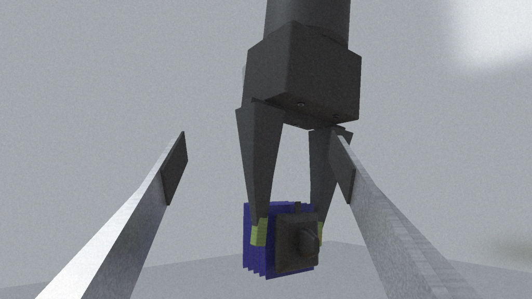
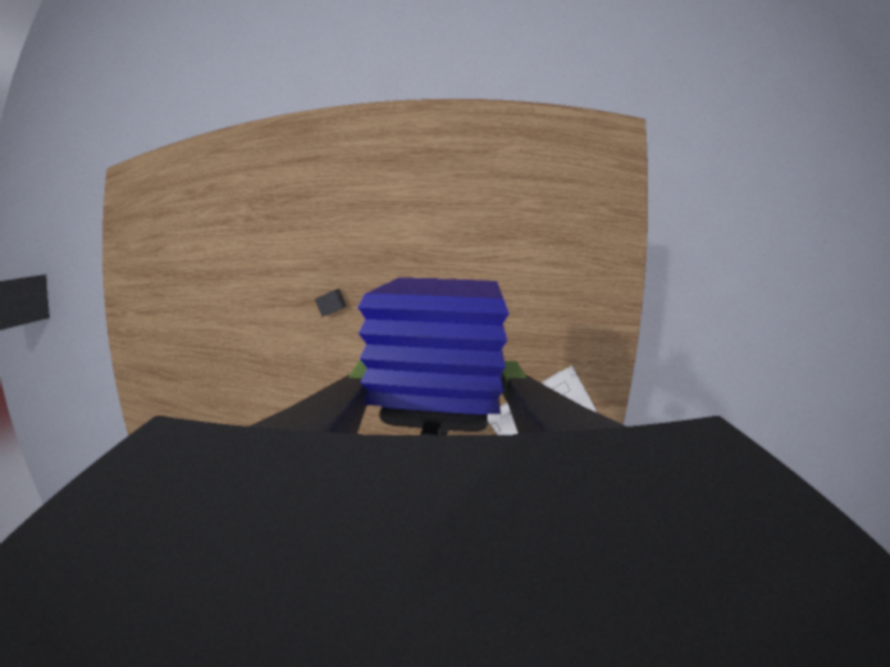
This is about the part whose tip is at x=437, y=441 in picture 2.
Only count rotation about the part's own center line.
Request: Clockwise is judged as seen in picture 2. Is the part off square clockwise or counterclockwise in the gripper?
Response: Clockwise
